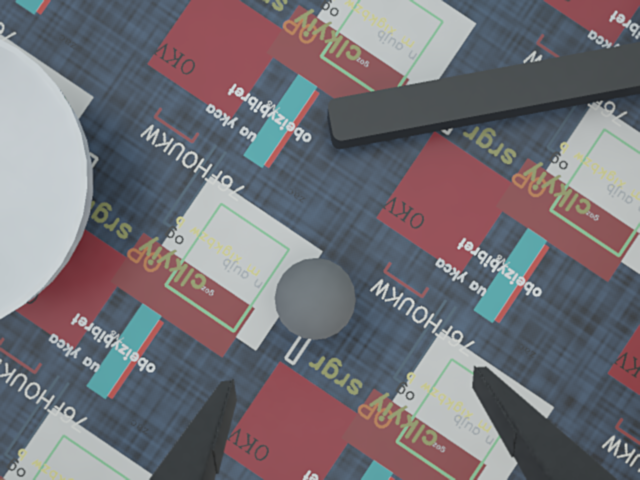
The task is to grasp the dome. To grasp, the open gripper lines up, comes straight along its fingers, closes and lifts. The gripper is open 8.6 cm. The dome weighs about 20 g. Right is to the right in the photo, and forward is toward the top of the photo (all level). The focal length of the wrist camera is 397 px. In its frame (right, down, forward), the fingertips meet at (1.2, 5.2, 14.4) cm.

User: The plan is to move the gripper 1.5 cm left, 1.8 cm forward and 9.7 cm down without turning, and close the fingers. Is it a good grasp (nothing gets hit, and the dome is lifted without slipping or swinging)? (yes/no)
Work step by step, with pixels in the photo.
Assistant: Open fingertips: (243, 302) and (385, 294)
Their height above the table: 0.7 cm
Way in: clear.
The fingers overlap it by 1.9 cm from their tips.
Width at the pads: 4.7 cm
Once gripped, the pads press on it about 15° from head-on.
Weight: about 20 g
Center of mass: (314, 300)
The pads can hold that.
Answer: yes
